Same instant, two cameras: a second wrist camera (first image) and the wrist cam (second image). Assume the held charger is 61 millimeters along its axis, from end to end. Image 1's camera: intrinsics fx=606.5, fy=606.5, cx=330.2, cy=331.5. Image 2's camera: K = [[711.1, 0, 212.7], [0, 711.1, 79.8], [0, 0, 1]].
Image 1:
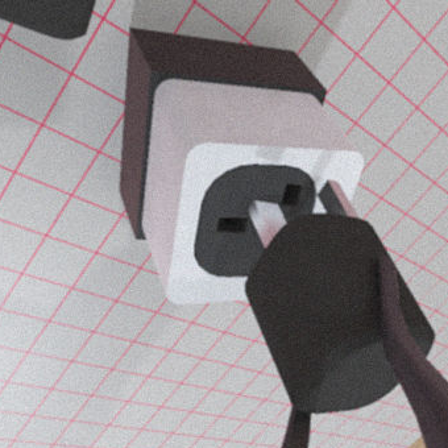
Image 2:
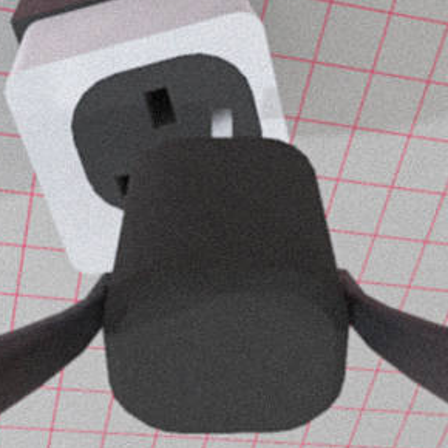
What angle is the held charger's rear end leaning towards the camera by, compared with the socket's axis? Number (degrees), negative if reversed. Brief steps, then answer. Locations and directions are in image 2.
If it were straight, the held charger would be seen about 29° from end-on
It's seen about 32° from end-on
Its rear end leans 32 - 29 = 3° further from the camera, so its tip points nearer to the camera
Answer: -3
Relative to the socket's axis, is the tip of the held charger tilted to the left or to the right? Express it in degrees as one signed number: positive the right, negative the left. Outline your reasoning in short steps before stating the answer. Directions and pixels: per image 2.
Tip at (222, 152)
50 mm back along its center line: (225, 316)
If it were straight, that would be at (266, 296)
The difference has a component of 44.0 px to the left
At about 6.16 px/mm, that's 44.0 / 6.16 = 7.1 mm
Its rear end leans asin(7.1 / 50) = 8° that way, so its tip points to the right
Answer: 8
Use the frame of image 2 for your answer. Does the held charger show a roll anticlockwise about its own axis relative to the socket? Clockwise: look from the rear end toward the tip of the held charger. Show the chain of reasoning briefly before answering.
Across its tip, its midline runs from (160, 153) to (285, 151)
Matched to the socket, that would run from (162, 165) to (284, 140)
So it's rolled about 12° clockwise
Answer: no
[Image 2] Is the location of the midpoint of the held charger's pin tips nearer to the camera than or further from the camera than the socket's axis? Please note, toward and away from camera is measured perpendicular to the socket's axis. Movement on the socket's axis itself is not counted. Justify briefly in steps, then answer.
Image 2: tip at (222, 152), socket at (169, 136)
Image 1: tip at (283, 209), socket at (255, 224)
Let g be the gap along the axis, d the offset away from image 2's camera, and s the offset to the right in image 2
s ≈ 11.0 mm
In image 2 it looks 5.6 mm out along the axis: 0.45 g + 0.89 d - 0.07 s = 5.6
In image 1 it looks -0.1 mm out along the axis: 0.67 g + 0.45 d - 0.6 s = -0.1
Solving: g = 7.4 mm, d = 3.4 mm
Answer: further
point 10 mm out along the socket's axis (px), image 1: (266, 244)
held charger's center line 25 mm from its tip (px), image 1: (314, 272)
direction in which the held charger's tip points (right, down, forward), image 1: [-0.39, -0.79, 0.47]
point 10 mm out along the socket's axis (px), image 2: (172, 156)
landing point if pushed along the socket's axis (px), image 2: (218, 138)
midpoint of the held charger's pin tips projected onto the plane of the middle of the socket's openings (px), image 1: (274, 195)
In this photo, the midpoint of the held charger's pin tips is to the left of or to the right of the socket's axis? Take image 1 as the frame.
right
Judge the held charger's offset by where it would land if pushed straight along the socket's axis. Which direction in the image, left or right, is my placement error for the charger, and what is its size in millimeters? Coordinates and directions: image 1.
Right, 9.6 mm
